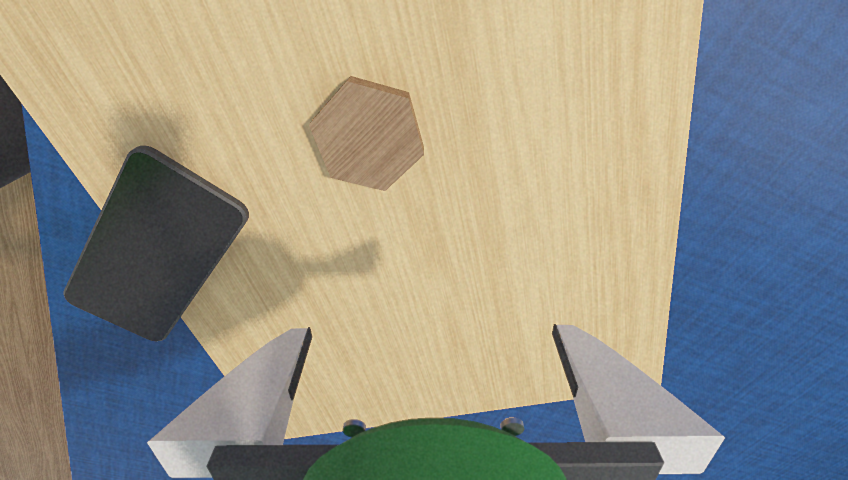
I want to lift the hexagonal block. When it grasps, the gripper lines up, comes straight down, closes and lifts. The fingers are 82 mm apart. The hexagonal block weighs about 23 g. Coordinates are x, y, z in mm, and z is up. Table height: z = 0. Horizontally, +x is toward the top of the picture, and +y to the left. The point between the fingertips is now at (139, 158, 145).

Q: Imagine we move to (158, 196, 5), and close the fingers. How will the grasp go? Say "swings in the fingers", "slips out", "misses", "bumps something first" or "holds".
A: holds

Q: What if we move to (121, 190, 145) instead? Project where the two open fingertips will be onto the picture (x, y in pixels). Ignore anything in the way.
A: (232, 367) and (457, 364)

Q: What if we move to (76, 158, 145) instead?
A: (333, 439) and (527, 437)

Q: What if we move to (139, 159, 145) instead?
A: (310, 331) and (551, 328)

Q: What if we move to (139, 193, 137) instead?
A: (218, 315) and (448, 312)

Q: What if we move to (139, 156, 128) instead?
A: (327, 298) and (546, 295)

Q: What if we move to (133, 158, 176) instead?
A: (290, 425) and (575, 422)

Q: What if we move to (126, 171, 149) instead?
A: (277, 368) and (511, 365)
